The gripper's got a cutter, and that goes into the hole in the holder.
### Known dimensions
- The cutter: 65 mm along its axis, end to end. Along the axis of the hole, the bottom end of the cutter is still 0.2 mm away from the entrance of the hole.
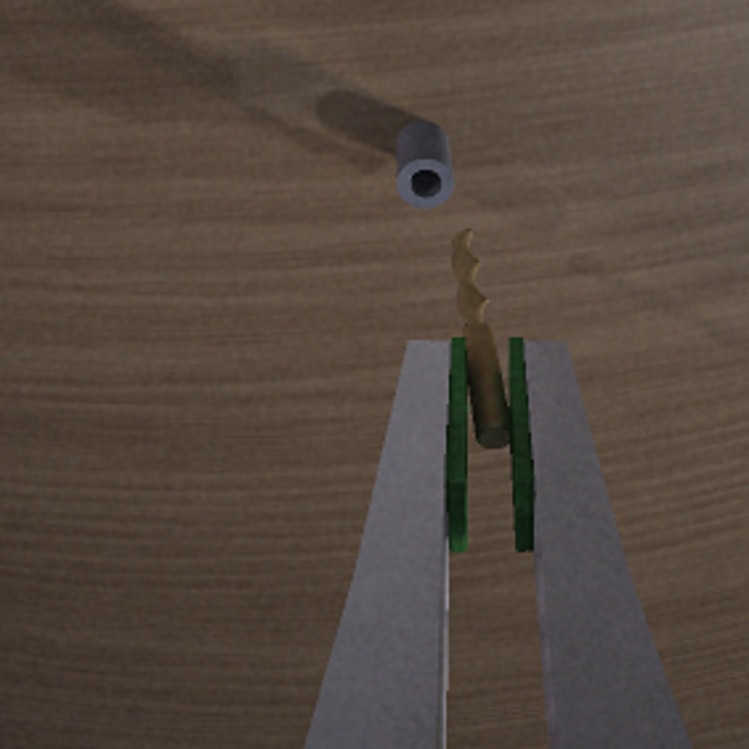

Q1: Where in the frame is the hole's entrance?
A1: [425, 183]
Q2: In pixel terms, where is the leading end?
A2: [462, 237]
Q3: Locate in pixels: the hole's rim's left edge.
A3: [409, 185]
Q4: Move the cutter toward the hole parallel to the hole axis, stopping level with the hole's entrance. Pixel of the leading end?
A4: [462, 236]
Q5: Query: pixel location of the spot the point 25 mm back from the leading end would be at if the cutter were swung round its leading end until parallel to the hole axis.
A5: [471, 302]
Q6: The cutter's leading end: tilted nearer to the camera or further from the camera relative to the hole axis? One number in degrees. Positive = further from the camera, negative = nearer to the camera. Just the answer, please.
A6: 0
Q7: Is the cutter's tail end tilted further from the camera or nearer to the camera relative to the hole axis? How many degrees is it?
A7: 0°
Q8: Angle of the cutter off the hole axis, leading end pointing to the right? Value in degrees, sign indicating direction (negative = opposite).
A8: 0
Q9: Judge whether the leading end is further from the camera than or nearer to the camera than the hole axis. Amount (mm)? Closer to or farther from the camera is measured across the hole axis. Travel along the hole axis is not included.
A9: 13 mm further
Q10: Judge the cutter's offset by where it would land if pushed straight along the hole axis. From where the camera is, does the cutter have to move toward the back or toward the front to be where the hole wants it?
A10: front
